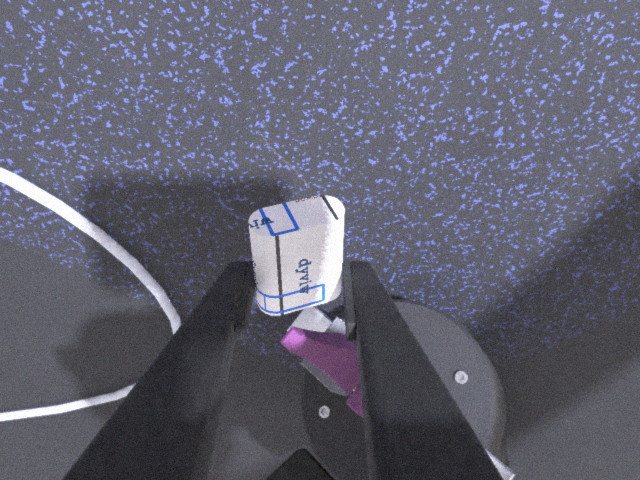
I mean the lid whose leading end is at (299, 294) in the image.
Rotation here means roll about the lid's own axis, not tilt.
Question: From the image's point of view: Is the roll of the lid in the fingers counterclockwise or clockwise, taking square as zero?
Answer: Counterclockwise

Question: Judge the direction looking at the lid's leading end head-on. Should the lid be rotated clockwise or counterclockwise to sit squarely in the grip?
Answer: Counterclockwise

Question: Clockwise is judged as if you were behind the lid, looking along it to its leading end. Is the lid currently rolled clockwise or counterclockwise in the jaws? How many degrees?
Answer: Counterclockwise, 21 degrees
